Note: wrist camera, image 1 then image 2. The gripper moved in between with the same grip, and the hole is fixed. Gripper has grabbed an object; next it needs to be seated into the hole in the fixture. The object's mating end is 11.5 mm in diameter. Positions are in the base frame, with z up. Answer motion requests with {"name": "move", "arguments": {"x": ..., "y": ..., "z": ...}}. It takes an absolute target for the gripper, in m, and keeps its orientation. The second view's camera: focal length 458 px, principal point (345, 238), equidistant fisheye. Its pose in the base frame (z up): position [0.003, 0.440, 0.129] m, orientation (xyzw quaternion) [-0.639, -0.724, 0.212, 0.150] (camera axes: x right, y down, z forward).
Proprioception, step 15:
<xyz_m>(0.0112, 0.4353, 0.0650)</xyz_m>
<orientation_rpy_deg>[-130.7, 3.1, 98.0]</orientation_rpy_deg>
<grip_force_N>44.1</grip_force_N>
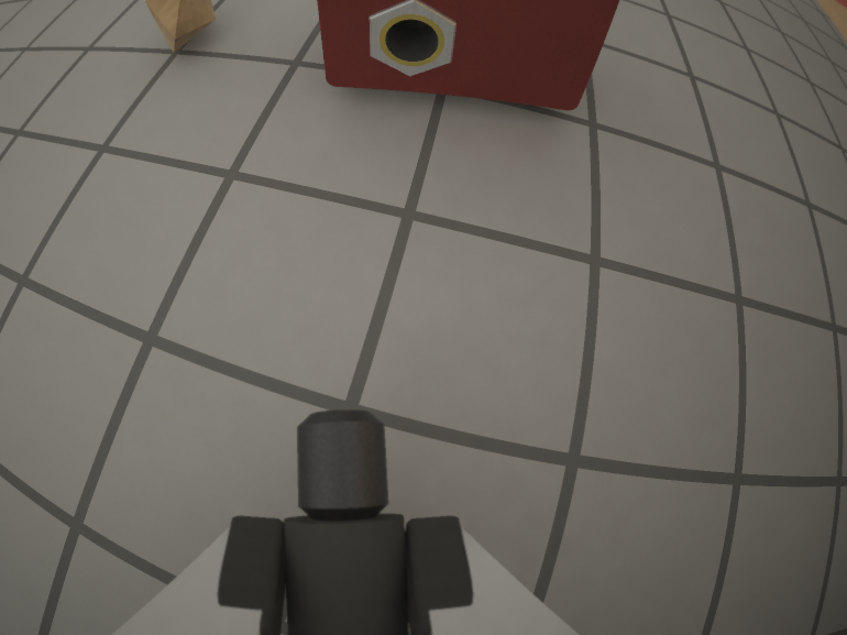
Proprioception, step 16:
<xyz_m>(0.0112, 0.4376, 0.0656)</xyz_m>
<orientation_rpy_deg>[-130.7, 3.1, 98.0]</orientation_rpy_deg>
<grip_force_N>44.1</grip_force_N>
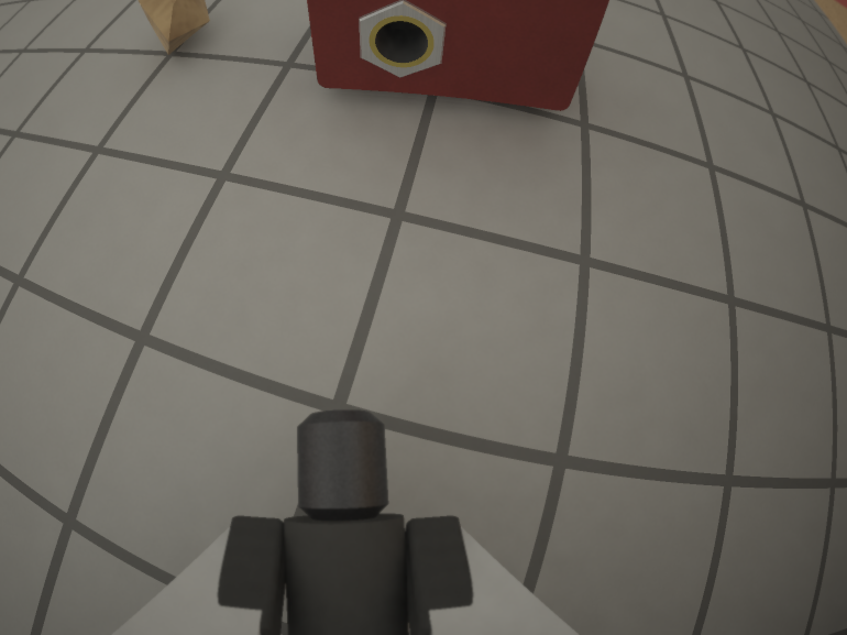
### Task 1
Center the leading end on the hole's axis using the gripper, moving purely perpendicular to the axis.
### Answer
{"name": "move", "arguments": {"x": 0.0112, "y": 0.4400, "z": 0.0656}}
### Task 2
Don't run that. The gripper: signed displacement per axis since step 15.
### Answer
(0.0000, 0.0023, 0.0006)
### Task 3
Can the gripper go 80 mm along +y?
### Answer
{"name": "move", "arguments": {"x": 0.0112, "y": 0.5176, "z": 0.0656}}
